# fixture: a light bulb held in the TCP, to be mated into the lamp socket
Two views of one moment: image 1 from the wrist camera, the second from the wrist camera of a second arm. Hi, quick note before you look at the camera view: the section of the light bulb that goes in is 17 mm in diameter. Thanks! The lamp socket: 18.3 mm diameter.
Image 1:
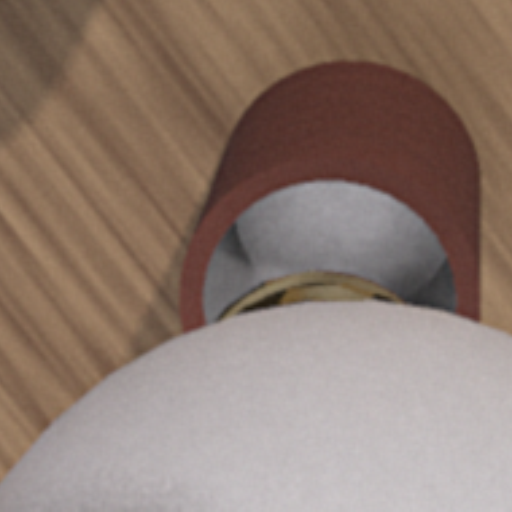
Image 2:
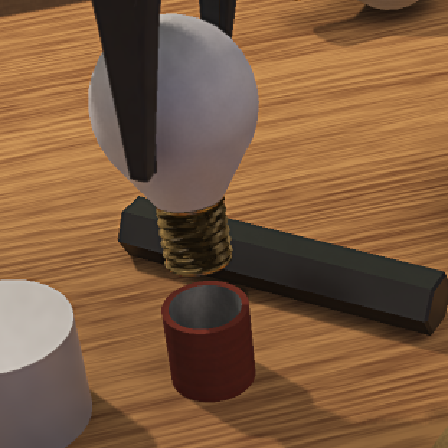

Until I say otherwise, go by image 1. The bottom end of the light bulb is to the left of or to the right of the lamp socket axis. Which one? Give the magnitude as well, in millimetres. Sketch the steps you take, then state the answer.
Leading end at (317, 390), lamp socket at (330, 301)
Gap along the axis ≈ 13.2 mm
Pushed straight in, it lands at (333, 299)
Its miss has a component of 2.9 px to the right
Scale that way ≈ 13.81 px/mm
Offset = 2.9 / 13.81 = 0.2 mm
Answer: Right, 0.2 mm
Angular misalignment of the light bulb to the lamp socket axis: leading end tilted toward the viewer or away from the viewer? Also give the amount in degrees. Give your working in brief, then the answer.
Leading end at (317, 390)
10 mm back along its center line: (321, 457)
If it were straight, that would be at (302, 472)
The difference has a component of 16.8 px toward the viewer
At about 15.35 px/mm, that's 16.8 / 15.35 = 1.1 mm
Its tail end leans asin(1.1 / 10) = 6° that way, so its leading end points away from the viewer
Answer: Away, 6 deg
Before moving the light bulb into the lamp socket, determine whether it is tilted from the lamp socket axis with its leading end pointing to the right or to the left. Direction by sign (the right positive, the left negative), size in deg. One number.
-5
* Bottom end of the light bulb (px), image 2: (199, 261)
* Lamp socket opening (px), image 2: (205, 306)
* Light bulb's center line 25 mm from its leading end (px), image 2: (183, 164)
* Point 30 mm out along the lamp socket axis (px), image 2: (192, 202)
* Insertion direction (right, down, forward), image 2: [0.06, 0.70, 0.71]
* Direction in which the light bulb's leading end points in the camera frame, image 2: [0.11, 0.79, 0.60]
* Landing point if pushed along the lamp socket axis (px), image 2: (204, 306)
